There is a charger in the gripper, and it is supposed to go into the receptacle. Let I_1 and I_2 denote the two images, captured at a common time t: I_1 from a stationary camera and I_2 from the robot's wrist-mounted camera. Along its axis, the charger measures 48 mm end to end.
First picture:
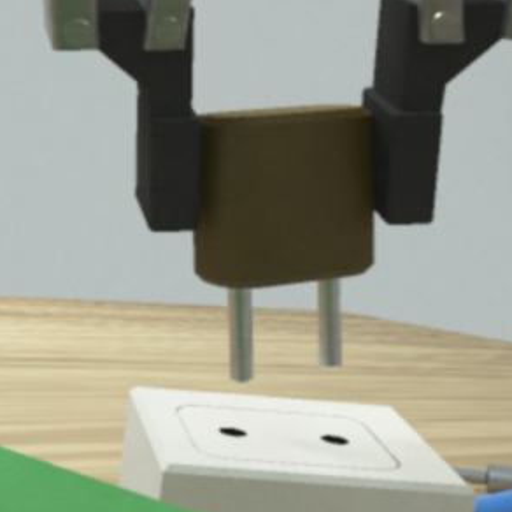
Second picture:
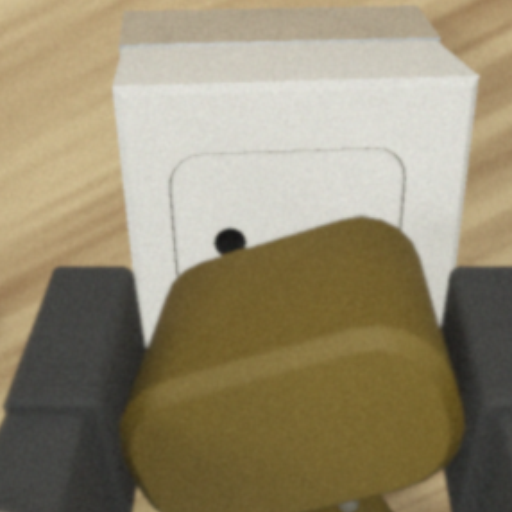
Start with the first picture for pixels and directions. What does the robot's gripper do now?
Tilt the charger's tail end 9 deg right, pivoting on its tip. Twist it 19 deg clockwise, as seen from its tail end. Shift the charger 1.0 mm right and 4.0 mm to the near side. Then slide it straight in.

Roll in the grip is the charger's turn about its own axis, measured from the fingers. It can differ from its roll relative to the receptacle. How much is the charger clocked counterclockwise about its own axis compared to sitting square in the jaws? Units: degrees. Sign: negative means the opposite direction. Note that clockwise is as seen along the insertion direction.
19
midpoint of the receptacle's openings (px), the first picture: [283, 436]
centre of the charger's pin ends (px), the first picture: [286, 373]
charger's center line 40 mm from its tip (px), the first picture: [281, 156]
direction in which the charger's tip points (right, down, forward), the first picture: [0.05, 0.99, 0.13]
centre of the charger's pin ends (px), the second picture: [298, 245]
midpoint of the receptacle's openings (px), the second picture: [289, 240]
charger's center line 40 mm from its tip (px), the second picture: [291, 397]
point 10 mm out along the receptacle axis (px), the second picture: [296, 268]
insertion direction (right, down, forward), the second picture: [-0.12, -0.52, 0.85]
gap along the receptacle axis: 10.6 mm
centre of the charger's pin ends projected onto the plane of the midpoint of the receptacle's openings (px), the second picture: [290, 216]
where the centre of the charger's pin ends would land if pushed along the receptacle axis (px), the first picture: [279, 428]

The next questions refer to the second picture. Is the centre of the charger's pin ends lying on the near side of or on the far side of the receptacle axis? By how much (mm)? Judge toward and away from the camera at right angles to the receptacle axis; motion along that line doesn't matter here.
near side, 4.0 mm

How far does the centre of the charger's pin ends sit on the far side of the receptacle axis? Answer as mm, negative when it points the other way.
-4.0
